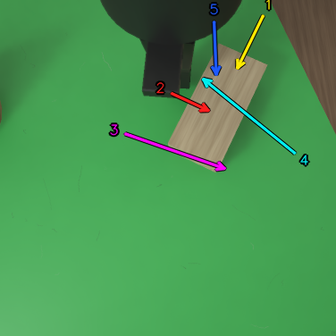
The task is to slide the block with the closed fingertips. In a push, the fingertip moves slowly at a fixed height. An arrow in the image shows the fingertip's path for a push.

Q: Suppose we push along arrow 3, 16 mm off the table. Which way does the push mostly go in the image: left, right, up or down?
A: right

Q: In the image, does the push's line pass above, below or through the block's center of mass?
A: Below it

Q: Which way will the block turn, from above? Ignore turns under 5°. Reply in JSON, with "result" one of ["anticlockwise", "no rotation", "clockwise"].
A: {"result": "anticlockwise"}
